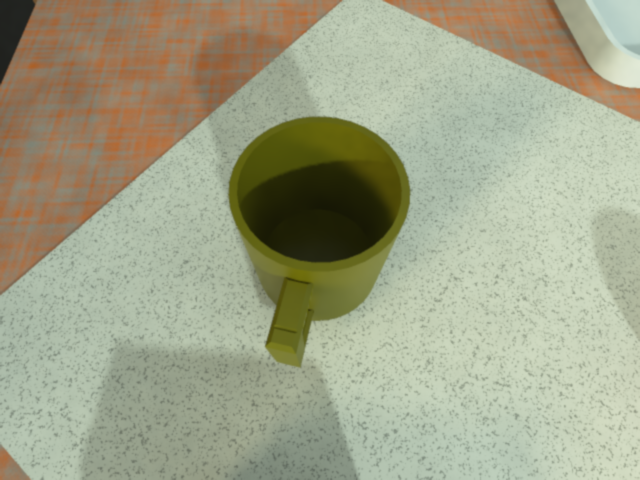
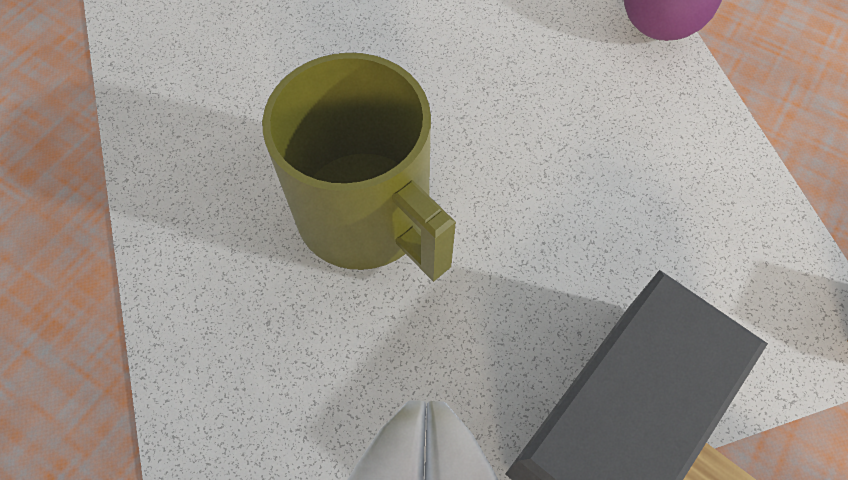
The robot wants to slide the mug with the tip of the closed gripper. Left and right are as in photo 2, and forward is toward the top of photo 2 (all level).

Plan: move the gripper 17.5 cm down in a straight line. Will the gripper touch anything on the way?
Yes.
